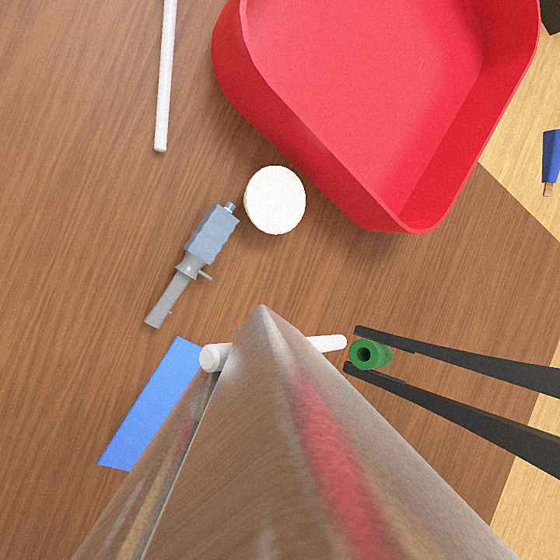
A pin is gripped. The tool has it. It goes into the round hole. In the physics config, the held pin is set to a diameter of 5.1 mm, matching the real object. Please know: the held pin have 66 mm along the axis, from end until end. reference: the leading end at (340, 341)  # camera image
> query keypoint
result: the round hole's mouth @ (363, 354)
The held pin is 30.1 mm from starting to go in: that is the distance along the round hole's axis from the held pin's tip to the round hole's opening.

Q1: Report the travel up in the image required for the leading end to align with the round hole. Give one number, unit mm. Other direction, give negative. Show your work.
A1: Leading end at (340, 341), round hole at (363, 354)
Gap along the axis ≈ 30.1 mm
Pushed straight in, it lands at (359, 344)
Its miss has a component of 10.0 px up in the image
Scale that way ≈ 2.4 px/mm
Offset = 10.0 / 2.4 = 4.2 mm
Answer: -4.2
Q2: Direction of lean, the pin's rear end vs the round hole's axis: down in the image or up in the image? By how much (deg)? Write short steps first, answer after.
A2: Leading end at (340, 341)
50 mm back along its center line: (257, 352)
If it were straight, that would be at (277, 332)
The difference has a component of 19.0 px down in the image
At about 4.65 px/mm, that's 19.0 / 4.65 = 4.1 mm
Its rear end leans asin(4.1 / 50) = 5° that way, so its leading end points up in the image
Answer: Down, 5 deg
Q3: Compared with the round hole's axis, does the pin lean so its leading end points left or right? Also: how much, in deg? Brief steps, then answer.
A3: Leading end at (340, 341)
50 mm back along its center line: (257, 352)
If it were straight, that would be at (277, 332)
The difference has a component of 20.5 px left
At about 4.04 px/mm, that's 20.5 / 4.04 = 5.1 mm
Its rear end leans asin(5.1 / 50) = 6° that way, so its leading end points right
Answer: Right, 6 deg
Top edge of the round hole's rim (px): (363, 347)
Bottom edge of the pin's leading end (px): (341, 347)
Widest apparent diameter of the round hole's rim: 15 px
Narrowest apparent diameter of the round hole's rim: 14 px
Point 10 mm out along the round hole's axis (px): (358, 354)
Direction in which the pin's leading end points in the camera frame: [0.52, 0.12, 0.84]
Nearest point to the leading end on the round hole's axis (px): (344, 353)
